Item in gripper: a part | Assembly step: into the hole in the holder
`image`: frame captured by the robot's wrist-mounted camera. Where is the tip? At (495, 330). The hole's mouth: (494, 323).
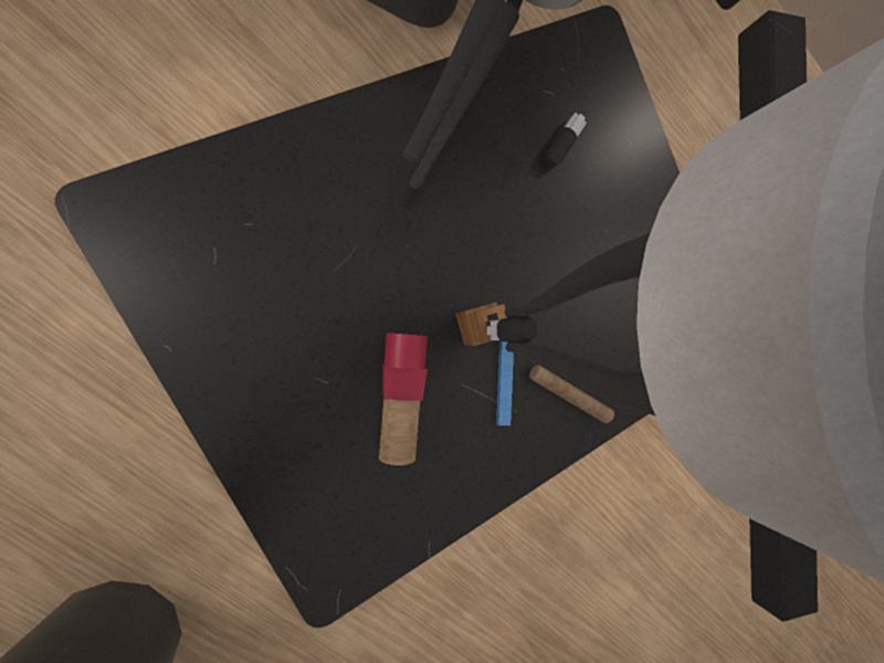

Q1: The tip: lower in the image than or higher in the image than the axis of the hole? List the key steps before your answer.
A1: Tip at (495, 330), hole at (494, 323)
Gap along the axis ≈ 3.0 mm
Pushed straight in, it lands at (493, 330)
Its miss has a component of 7.1 px down in the image
Scale that way ≈ 1.59 px/mm
Offset = 7.1 / 1.59 = 4.5 mm
Answer: lower

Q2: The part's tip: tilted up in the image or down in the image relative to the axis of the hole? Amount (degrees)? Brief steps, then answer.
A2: Tip at (495, 330)
30 mm back along its center line: (517, 329)
If it were straight, that would be at (516, 329)
The difference has a component of 0.2 px up in the image
At about 1.88 px/mm, that's 0.2 / 1.88 = 0.1 mm
Its tail end leans asin(0.1 / 30) = 0° that way
Answer: 0°

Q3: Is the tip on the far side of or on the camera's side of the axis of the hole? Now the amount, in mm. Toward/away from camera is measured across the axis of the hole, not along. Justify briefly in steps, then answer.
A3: Tip at (495, 330), hole at (494, 323)
Gap along the axis ≈ 3.0 mm
Pushed straight in, it lands at (493, 330)
Its miss has a component of 1.1 px towards the camera
Scale that way ≈ 1.49 px/mm
Offset = 1.1 / 1.49 = 0.7 mm
Answer: 0.7 mm to the camera's side

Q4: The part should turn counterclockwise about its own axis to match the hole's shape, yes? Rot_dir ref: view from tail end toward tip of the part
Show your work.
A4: Across its tip, its midline runs from (495, 321) to (495, 339)
Matched to the hole, that would run from (493, 321) to (497, 339)
So it's rolled about 14° clockwise
Answer: yes
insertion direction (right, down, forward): [-0.22, -0.01, 0.97]
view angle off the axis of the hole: 22°
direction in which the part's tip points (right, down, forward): [-0.24, -0.01, 0.97]
